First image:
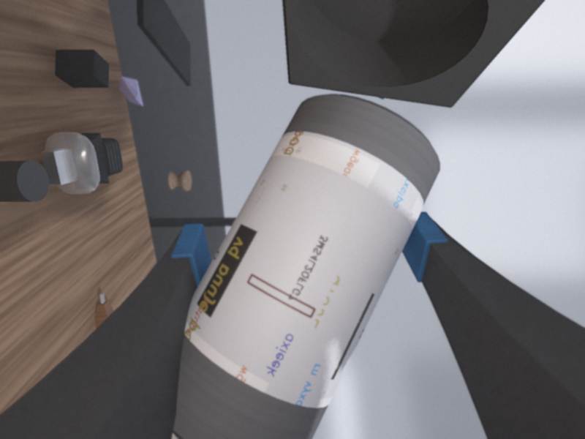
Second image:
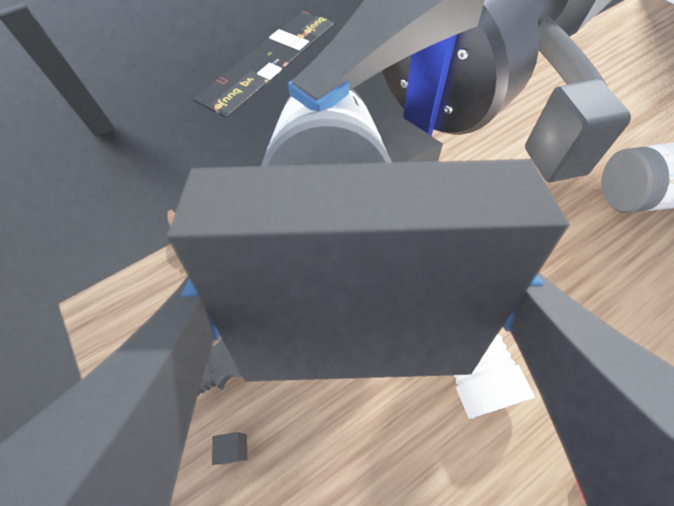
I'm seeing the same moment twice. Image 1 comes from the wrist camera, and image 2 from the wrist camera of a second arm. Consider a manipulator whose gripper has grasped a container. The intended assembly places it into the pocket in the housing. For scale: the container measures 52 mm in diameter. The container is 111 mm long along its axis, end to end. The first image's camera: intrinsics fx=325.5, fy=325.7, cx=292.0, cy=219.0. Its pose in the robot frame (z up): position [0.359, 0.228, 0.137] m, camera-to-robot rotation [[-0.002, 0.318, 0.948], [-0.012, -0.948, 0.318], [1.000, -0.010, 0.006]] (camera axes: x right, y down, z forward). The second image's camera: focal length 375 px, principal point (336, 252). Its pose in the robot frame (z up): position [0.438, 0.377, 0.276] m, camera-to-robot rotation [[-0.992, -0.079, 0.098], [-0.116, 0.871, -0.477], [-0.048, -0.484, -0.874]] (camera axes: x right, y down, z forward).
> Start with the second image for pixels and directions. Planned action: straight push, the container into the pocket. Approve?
No. Swing the container's tail end 18 degrees closer to the camera, pivoting on its leading end. Move the container 9 mm right. Then push it straight in.
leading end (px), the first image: (366, 141)
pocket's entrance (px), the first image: (383, 33)
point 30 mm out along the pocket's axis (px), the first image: (371, 114)
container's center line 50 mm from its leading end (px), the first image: (299, 270)
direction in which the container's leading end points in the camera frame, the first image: [0.47, -0.88, 0.13]
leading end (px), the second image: (327, 191)
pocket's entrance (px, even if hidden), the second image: (355, 264)
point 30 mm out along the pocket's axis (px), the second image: (350, 201)
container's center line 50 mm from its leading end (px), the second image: (326, 150)
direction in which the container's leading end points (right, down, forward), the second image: [0.03, 0.54, -0.84]
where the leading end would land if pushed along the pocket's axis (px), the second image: (328, 264)
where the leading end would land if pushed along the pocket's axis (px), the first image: (379, 51)
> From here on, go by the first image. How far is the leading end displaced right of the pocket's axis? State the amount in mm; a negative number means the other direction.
0
